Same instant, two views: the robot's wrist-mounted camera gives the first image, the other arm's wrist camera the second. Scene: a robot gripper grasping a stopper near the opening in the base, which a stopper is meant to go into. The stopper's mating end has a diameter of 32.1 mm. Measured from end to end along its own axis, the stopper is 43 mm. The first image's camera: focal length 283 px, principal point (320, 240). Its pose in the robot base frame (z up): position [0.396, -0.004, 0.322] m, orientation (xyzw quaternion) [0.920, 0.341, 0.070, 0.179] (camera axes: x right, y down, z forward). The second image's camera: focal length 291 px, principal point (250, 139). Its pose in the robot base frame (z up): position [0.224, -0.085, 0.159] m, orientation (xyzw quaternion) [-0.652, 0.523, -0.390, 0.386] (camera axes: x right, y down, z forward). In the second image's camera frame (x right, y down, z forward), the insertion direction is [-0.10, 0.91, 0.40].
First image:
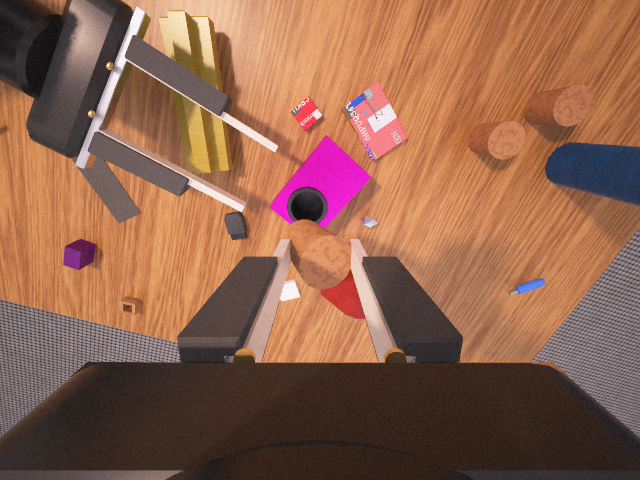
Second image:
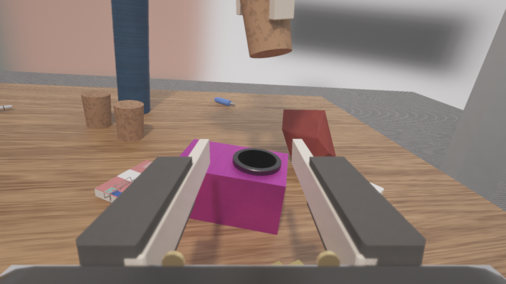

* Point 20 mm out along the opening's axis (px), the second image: (260, 136)
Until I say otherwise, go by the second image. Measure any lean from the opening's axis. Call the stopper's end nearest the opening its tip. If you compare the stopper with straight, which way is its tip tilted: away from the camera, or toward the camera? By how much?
Toward the camera, 17 degrees
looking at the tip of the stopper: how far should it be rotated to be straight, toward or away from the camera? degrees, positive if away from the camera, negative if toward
+17°
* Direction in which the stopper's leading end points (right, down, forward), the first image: [-0.38, -0.32, 0.87]
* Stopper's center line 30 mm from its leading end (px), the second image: (265, 10)
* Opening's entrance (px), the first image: (307, 207)
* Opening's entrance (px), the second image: (257, 158)
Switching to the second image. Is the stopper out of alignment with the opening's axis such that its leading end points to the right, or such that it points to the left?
Right
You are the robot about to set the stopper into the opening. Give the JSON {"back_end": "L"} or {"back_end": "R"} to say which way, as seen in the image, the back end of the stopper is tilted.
{"back_end": "L"}
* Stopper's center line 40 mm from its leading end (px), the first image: (325, 261)
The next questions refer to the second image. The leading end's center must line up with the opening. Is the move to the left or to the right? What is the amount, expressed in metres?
0.000 m
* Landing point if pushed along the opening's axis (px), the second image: (257, 158)
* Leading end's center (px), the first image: (303, 239)
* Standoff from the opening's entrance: 0.084 m
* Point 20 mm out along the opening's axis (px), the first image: (306, 213)
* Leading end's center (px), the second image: (270, 53)
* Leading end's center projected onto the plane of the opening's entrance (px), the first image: (307, 207)
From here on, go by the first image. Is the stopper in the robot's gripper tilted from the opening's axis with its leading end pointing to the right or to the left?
Left
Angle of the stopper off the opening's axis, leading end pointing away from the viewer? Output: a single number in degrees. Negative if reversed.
5
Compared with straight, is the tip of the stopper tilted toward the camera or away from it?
The tip is tilted 5° away from the camera.
